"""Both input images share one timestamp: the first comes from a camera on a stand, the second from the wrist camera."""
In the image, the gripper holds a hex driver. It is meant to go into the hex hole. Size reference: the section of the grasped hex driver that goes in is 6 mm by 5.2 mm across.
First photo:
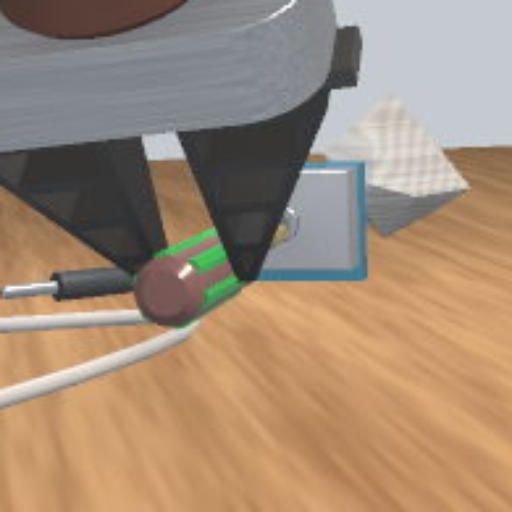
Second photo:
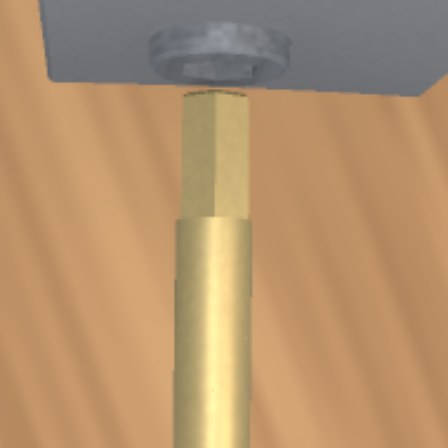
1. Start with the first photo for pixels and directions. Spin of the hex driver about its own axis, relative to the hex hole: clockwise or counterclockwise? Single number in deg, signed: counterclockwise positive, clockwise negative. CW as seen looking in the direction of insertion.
5
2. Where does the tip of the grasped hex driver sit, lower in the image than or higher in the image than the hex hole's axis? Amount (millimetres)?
lower, 2.5 mm
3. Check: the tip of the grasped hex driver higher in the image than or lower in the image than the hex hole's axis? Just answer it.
lower
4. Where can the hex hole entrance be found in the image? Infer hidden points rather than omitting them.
(280, 224)
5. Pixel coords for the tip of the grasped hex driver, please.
(279, 233)
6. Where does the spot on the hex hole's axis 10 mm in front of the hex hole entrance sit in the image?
(273, 227)
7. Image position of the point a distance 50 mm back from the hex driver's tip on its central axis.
(241, 252)
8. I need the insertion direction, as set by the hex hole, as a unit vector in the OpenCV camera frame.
[0.16, -0.14, 0.98]
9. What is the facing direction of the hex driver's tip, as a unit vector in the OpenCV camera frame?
[0.15, -0.14, 0.98]
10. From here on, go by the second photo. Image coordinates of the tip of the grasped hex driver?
(215, 96)
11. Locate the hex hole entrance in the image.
(219, 70)
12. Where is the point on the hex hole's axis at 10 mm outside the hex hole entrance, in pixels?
(218, 197)
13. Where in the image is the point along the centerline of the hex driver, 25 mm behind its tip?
(211, 414)
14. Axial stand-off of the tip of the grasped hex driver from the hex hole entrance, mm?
1.5 mm
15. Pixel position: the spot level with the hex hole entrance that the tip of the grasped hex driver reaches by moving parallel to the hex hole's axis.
(215, 78)
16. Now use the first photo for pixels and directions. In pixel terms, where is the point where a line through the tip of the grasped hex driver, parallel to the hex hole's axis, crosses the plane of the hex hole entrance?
(280, 232)
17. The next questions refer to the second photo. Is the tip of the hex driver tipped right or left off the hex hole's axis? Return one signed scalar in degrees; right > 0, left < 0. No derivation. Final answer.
0
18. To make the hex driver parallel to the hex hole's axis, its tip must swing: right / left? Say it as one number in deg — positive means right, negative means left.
0
